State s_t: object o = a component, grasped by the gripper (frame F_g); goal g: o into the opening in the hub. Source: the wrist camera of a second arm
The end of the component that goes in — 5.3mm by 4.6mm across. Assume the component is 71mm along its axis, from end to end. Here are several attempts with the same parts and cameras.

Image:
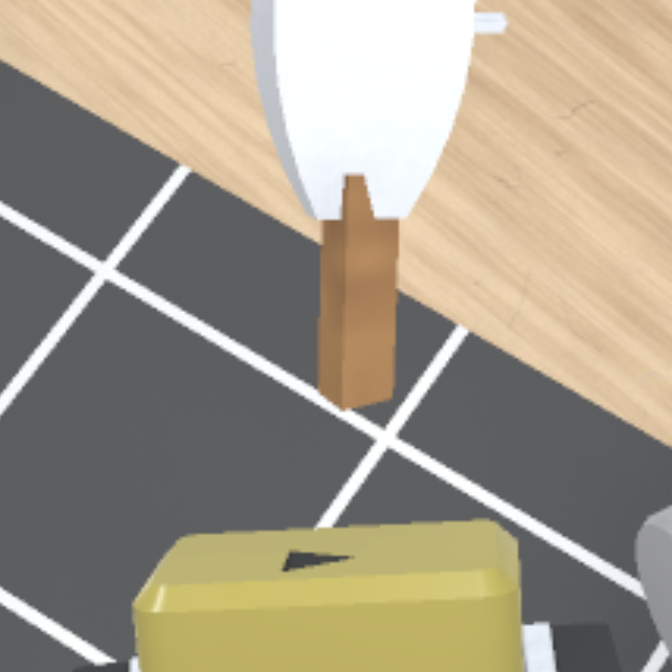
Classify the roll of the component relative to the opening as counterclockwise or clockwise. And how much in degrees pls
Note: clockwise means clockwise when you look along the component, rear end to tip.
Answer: Counterclockwise, 22°
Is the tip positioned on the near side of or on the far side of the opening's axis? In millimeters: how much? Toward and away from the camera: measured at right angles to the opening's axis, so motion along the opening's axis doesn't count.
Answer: Near side, 2 mm
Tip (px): (350,401)
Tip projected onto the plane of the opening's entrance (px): (362,564)

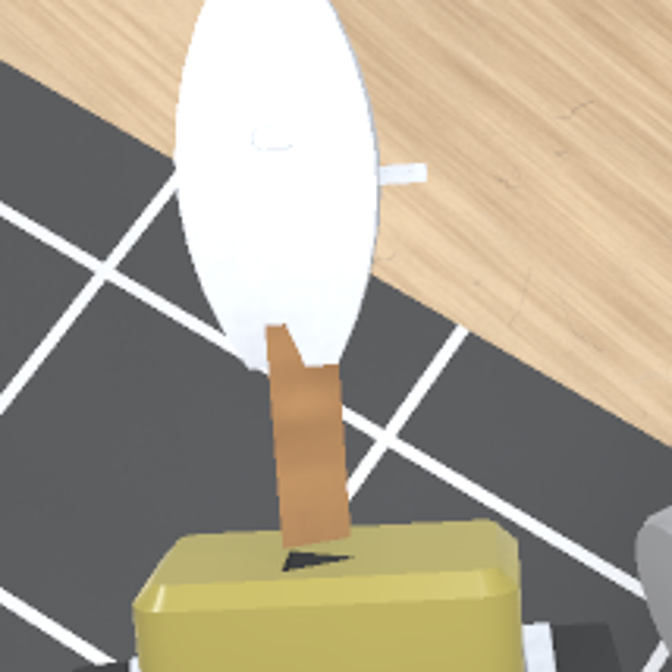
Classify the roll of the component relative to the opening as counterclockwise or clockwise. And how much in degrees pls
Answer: 0°
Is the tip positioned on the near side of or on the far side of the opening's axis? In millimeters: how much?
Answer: 0 mm
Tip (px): (308,539)
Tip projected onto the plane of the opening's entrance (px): (309,560)

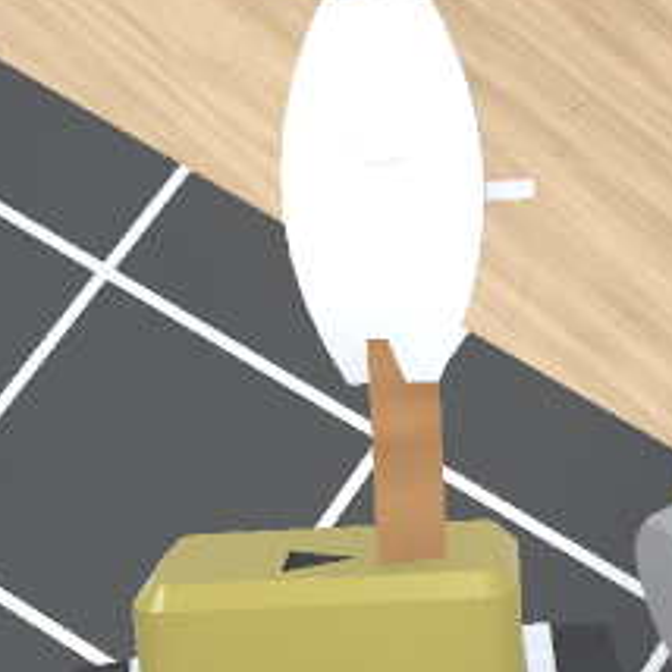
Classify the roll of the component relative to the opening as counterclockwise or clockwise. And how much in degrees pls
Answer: Clockwise, 2°
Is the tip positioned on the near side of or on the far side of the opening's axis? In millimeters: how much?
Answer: Near side, 2 mm
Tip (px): (403,557)
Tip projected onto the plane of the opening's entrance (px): (403,560)

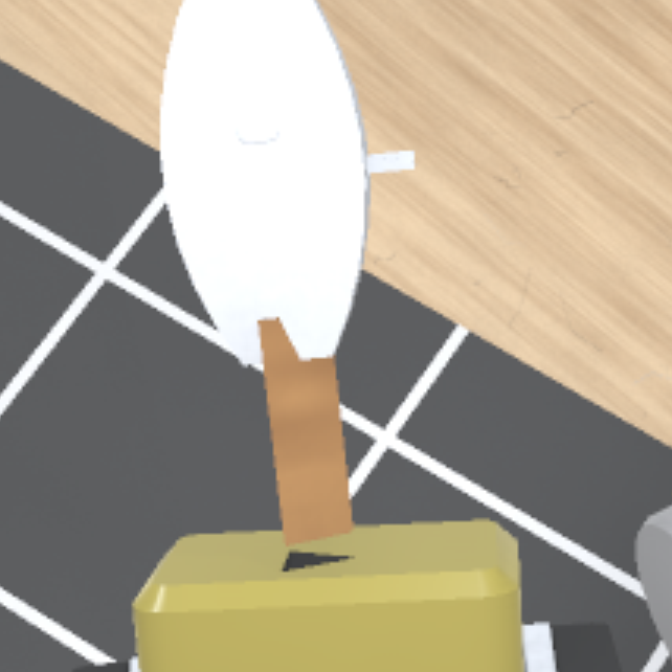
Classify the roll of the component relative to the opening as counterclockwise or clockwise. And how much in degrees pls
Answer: 0°
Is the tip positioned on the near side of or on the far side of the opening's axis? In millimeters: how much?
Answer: Near side, 1 mm
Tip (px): (310,536)
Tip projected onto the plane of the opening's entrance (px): (312,564)

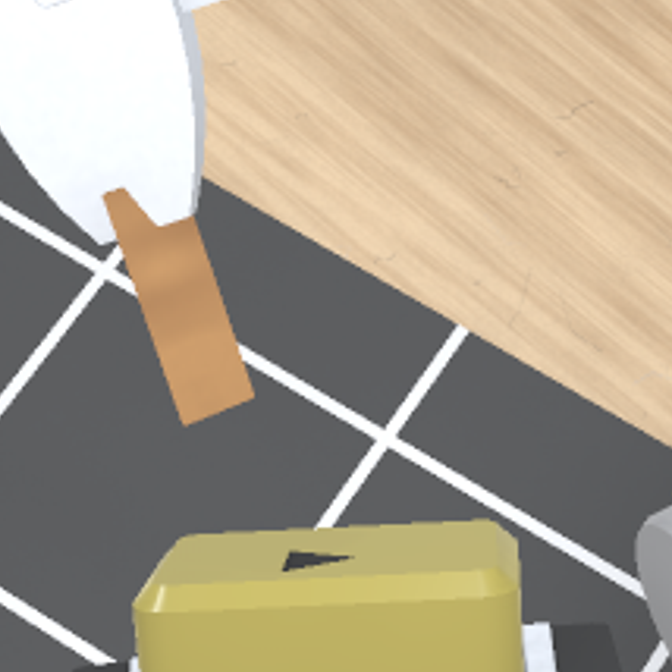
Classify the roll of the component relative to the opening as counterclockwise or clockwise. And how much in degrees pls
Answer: Clockwise, 2°
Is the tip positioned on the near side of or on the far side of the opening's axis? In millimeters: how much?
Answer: Near side, 6 mm
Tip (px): (212,410)
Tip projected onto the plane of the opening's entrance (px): (228,589)

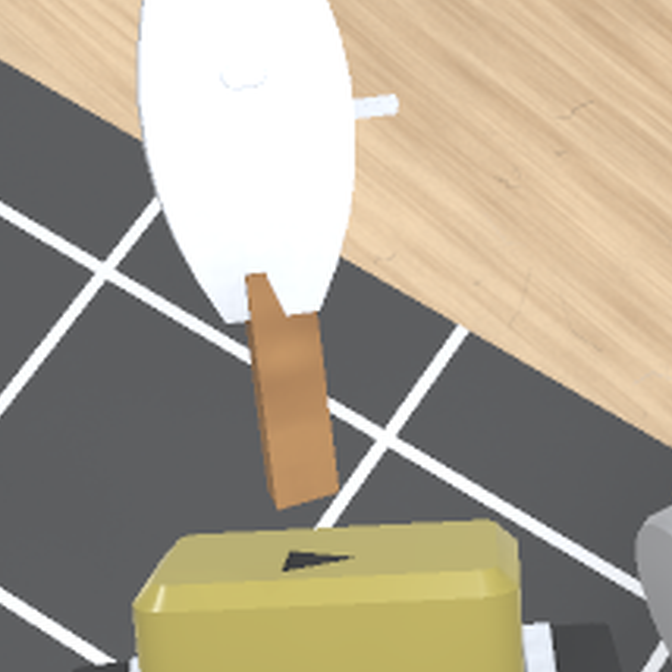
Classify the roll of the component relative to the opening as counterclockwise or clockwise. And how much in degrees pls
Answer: Counterclockwise, 13°
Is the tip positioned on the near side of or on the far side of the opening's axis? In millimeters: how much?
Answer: Near side, 5 mm
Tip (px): (294,499)
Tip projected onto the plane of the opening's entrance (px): (301,579)
